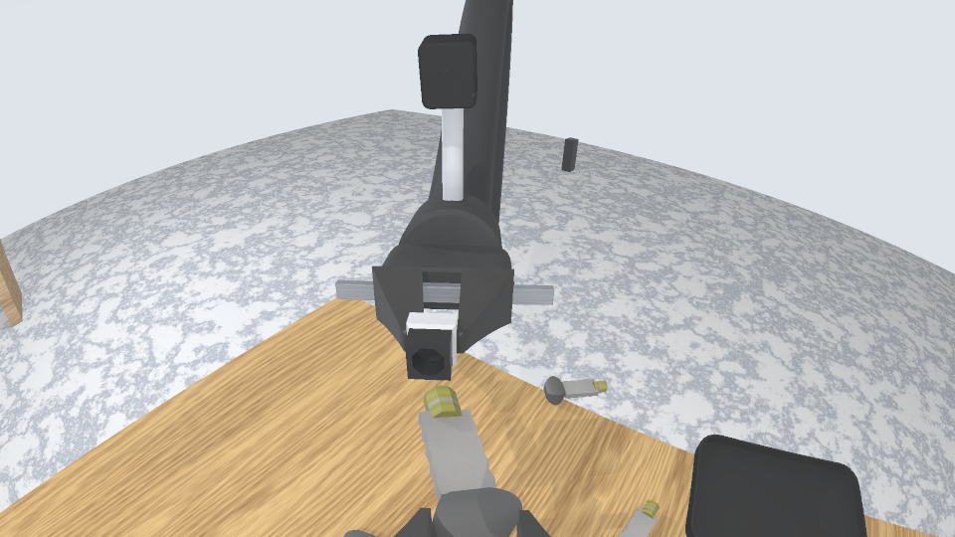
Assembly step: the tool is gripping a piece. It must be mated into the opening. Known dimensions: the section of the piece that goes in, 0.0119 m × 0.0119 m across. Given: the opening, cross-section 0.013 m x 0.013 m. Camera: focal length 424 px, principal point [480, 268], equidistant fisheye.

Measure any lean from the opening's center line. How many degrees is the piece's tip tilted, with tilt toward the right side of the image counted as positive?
-17°

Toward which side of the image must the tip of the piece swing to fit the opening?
Right

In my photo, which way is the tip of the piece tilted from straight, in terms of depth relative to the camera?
Toward the camera

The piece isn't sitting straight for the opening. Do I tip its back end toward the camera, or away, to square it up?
Toward

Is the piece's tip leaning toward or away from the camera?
It's leaning toward the camera.

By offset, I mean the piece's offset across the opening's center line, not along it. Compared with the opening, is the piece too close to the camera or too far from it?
Too far

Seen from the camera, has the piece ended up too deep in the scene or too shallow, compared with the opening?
Too deep

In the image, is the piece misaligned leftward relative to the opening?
No
